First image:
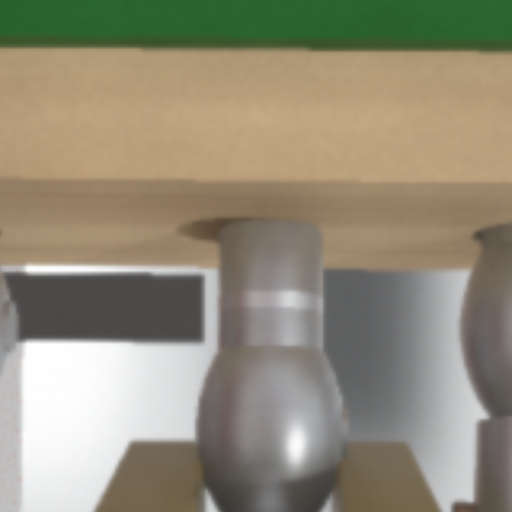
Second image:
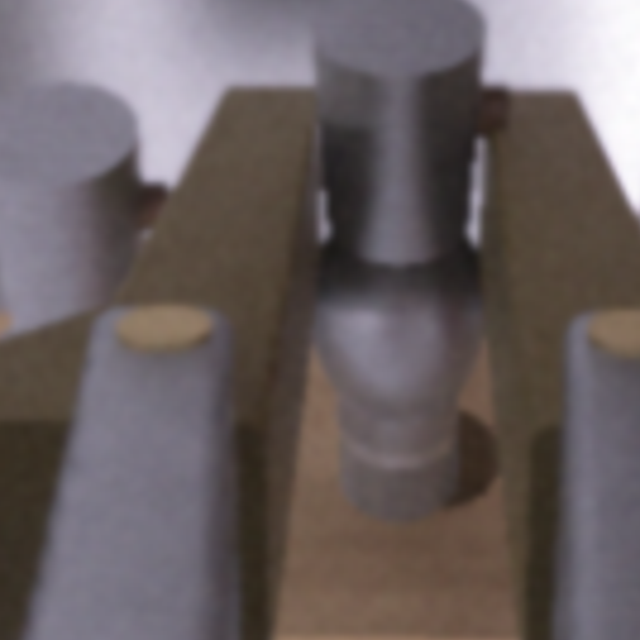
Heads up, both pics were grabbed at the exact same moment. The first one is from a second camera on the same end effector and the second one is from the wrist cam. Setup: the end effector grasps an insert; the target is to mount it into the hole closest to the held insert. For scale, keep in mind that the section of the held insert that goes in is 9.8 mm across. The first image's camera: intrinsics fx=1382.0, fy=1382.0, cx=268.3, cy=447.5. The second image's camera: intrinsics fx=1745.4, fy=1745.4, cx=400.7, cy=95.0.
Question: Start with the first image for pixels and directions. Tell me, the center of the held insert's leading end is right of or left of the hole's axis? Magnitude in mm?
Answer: 3.3 mm right
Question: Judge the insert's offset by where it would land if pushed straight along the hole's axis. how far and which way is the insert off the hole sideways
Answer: 3.3 mm right
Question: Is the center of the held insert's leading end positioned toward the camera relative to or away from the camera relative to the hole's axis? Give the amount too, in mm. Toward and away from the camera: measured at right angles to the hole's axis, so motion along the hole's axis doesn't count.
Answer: 3.3 mm toward
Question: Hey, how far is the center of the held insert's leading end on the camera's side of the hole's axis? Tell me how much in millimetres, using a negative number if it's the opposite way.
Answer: 3.3
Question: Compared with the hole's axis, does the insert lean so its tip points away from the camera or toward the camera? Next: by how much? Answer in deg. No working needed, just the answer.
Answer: 3.3° toward
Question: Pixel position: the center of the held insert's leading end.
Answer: [270, 229]
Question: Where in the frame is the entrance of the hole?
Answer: [236, 232]
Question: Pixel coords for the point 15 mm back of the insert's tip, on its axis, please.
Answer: [270, 388]
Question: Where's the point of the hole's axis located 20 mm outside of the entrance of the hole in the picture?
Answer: [233, 439]
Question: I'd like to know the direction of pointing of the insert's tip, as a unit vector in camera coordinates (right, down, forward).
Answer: [0.00, -1.00, 0.03]
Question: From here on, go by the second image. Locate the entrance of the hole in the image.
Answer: [437, 453]
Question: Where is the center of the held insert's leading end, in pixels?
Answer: [398, 479]
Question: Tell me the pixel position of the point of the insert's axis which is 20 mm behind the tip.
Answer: [398, 298]
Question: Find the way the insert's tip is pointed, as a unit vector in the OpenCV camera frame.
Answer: [0.00, 0.82, 0.57]
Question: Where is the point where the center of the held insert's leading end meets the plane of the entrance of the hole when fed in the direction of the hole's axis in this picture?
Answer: [398, 482]
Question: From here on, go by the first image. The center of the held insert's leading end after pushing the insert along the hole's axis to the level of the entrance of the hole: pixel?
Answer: [270, 225]
